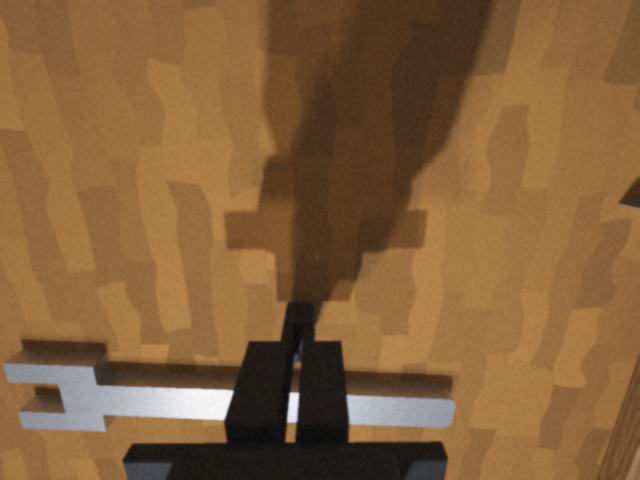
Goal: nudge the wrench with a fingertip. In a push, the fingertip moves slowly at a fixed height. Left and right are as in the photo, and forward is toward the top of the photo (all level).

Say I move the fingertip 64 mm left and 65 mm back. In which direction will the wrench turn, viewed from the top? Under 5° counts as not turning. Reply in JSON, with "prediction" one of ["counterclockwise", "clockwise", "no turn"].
{"prediction": "no turn"}

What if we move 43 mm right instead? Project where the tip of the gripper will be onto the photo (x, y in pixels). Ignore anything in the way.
(383, 320)
